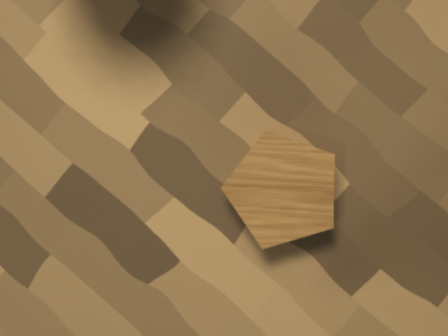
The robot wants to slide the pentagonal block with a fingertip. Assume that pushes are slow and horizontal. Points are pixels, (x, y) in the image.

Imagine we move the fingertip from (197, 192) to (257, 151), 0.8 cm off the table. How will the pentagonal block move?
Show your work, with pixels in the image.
In the image, it goes mostly right.
The center of mass is at (282, 190).
The push's line passes above the center of mass.
Pushing right, above the center of mass, turns it clockwise.
Answer: It slides, and turns clockwise by about 30° (seen from above).
